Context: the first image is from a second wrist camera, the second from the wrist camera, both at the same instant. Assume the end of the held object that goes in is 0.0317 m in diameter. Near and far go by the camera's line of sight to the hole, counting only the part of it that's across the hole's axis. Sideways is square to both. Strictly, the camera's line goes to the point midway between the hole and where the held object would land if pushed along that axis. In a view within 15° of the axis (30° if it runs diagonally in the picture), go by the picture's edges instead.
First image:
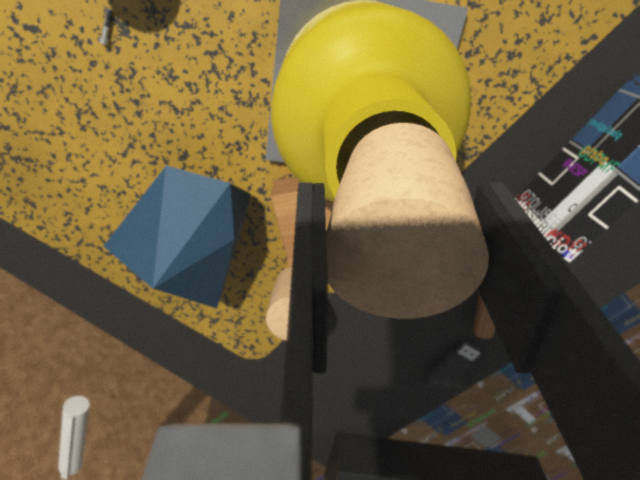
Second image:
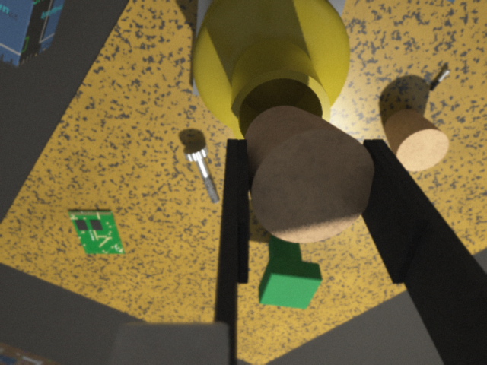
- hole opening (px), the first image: [390, 165]
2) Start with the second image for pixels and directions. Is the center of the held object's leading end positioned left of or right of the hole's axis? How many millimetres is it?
left, 1 mm
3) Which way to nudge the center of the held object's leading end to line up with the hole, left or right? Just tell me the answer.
right
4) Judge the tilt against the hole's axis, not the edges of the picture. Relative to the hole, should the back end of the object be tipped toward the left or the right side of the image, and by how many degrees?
Toward the left side, 10.0 degrees
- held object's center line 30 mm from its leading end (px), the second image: [306, 180]
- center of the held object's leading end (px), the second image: [281, 143]
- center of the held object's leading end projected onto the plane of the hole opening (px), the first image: [392, 155]
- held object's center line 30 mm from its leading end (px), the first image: [401, 245]
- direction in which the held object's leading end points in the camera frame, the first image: [0.13, -0.65, 0.75]
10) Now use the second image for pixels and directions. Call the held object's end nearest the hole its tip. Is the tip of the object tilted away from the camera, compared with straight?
Yes
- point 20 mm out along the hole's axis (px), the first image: [402, 193]
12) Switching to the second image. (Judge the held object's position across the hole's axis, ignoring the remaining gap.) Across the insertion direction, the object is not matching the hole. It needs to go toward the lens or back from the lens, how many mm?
Toward the lens, 3 mm.
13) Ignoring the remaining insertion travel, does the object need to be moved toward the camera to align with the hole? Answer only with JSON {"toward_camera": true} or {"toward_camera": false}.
{"toward_camera": true}
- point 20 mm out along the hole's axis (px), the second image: [285, 146]
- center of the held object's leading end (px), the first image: [400, 170]
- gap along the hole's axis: 13 mm
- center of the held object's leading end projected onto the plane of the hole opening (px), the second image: [278, 126]
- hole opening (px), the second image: [280, 119]
